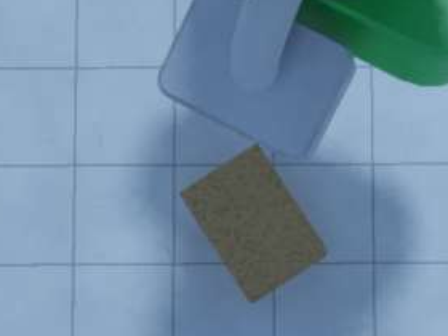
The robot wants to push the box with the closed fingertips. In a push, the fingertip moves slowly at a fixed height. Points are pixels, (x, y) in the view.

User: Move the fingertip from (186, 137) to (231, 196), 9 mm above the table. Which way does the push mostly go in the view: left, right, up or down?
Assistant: down

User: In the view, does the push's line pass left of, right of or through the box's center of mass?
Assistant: Through it

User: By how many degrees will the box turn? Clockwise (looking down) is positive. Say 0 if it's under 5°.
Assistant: 0
